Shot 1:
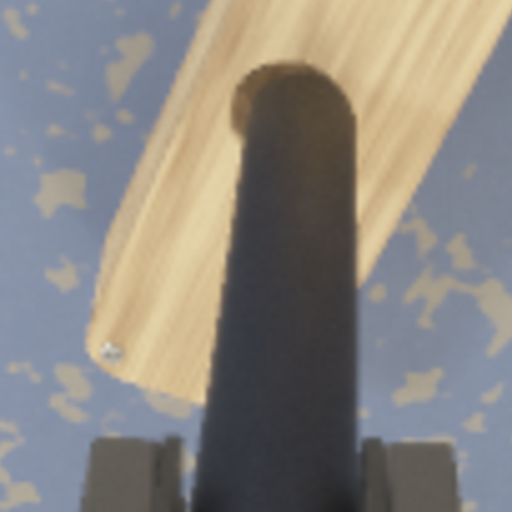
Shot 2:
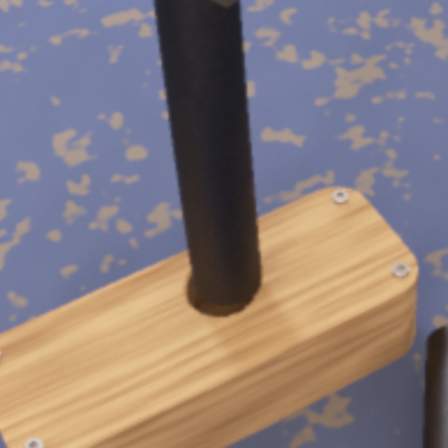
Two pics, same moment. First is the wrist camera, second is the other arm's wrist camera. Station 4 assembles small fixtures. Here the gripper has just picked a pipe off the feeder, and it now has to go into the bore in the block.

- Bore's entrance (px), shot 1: (286, 112)
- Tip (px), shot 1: (301, 122)
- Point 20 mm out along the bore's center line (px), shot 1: (287, 182)
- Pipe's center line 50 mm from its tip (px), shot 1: (289, 302)
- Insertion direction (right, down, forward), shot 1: [0.02, -0.36, 0.93]
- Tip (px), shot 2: (227, 279)
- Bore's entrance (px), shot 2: (220, 286)
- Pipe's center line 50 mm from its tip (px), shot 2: (208, 116)
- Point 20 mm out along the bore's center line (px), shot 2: (211, 233)
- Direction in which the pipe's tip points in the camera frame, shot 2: [-0.02, 0.77, 0.63]
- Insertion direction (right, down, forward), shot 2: [-0.01, 0.72, 0.70]
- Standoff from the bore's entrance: 3.9 mm
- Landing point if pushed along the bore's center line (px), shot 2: (229, 289)
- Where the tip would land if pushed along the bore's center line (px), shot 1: (300, 109)

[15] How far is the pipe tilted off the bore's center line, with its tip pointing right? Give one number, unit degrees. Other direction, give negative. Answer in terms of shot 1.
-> 2

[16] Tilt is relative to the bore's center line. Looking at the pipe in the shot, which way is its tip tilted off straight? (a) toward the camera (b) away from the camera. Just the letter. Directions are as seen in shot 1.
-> b

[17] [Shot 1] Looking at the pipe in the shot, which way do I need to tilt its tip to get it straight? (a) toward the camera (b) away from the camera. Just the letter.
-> a

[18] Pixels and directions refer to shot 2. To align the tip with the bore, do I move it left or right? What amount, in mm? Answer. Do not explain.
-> Left, 1.9 mm
